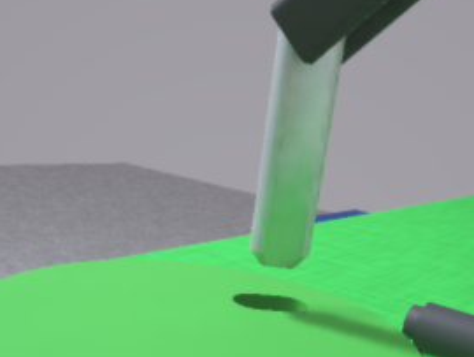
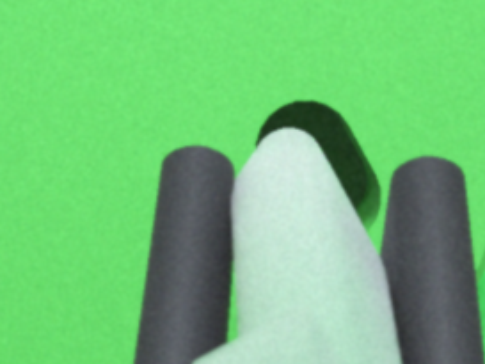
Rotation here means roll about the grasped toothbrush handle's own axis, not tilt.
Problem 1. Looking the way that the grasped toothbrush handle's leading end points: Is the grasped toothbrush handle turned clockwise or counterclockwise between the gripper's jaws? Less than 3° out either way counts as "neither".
counterclockwise
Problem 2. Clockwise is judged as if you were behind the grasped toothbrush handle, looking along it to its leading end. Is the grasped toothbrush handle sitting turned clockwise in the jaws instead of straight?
no
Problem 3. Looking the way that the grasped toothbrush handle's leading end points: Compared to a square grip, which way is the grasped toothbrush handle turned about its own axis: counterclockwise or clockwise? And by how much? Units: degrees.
counterclockwise, 31.2°
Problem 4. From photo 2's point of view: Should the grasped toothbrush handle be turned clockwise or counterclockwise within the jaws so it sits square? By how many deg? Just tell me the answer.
clockwise, 31.2°
